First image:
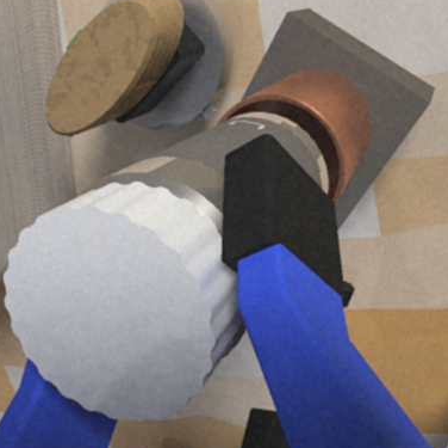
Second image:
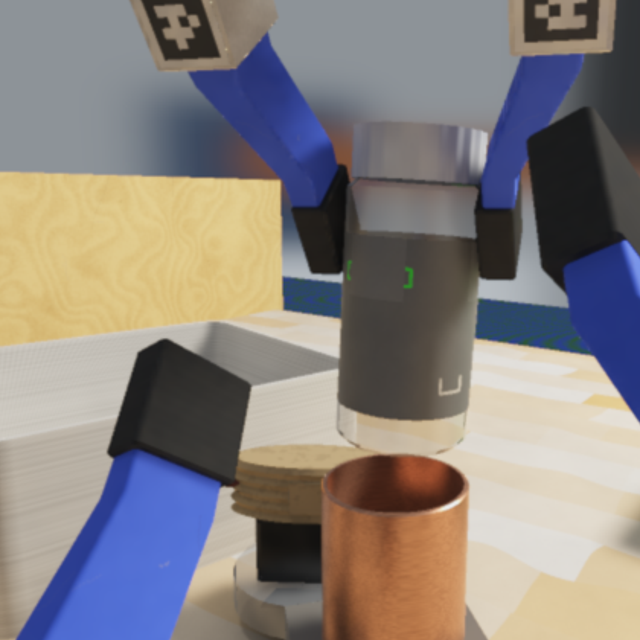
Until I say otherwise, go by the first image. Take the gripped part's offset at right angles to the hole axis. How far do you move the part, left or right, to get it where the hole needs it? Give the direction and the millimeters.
1.0 mm left
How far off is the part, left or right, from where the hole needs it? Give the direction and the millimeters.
1.0 mm right
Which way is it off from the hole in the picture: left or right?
Right
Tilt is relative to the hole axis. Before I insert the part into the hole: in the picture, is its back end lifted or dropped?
Lifted
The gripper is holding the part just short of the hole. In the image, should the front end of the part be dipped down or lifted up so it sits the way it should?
up
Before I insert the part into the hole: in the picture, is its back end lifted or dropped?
Lifted
